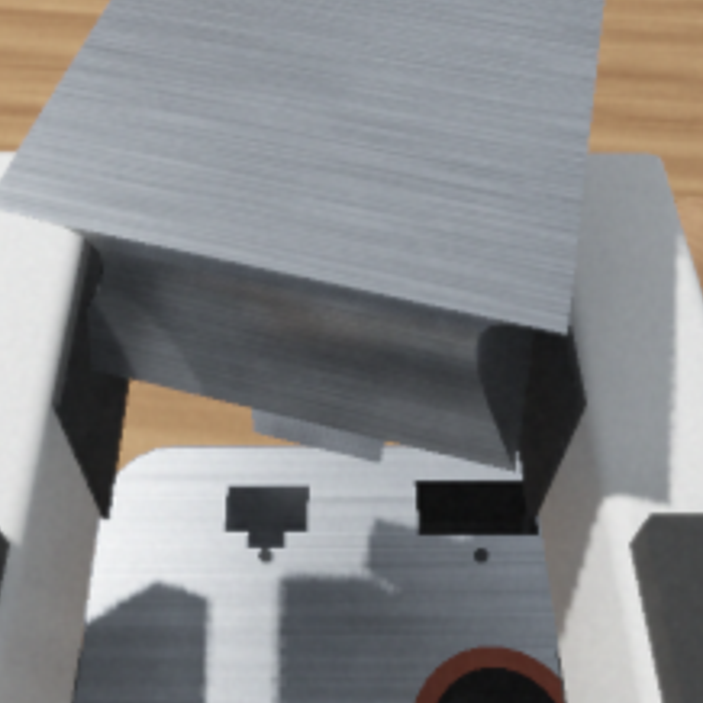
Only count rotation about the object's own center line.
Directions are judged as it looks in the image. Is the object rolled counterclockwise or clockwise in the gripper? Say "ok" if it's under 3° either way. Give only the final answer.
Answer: Clockwise

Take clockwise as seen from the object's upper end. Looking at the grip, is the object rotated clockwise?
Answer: Yes

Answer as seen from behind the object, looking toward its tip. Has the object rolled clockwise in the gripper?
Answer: Yes

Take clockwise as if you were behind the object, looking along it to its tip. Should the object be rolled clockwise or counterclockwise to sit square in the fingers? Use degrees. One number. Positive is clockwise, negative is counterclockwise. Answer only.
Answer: -15
